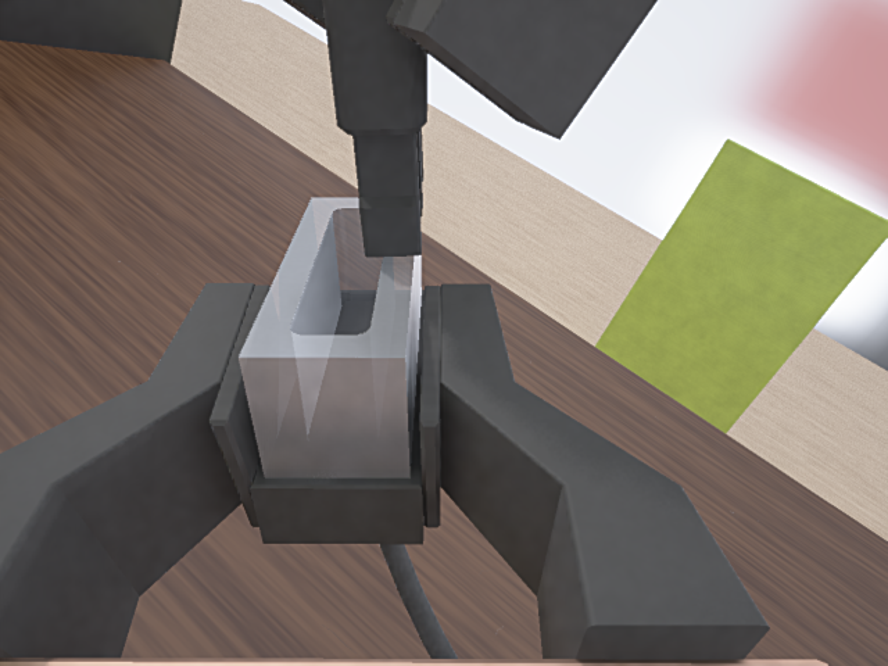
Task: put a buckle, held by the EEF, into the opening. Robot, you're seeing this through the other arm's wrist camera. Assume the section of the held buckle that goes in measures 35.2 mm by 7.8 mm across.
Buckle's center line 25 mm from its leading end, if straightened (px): [390, 37]
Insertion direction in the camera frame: [0.00, 0.83, 0.55]
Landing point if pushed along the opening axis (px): [398, 214]
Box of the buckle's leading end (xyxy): [364, 175, 423, 257]
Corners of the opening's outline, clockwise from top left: [333, 208], [391, 208], [369, 335], [286, 335]
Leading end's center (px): [398, 210]
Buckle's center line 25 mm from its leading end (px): [386, 37]

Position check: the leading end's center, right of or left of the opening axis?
Right

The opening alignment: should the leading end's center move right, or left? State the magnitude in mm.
Left, 8 mm
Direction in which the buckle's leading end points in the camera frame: [0.03, 0.83, 0.55]
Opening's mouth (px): [348, 260]

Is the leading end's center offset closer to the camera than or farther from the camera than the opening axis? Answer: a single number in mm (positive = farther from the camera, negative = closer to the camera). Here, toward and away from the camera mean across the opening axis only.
15

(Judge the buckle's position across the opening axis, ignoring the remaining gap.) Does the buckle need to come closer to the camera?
Yes.
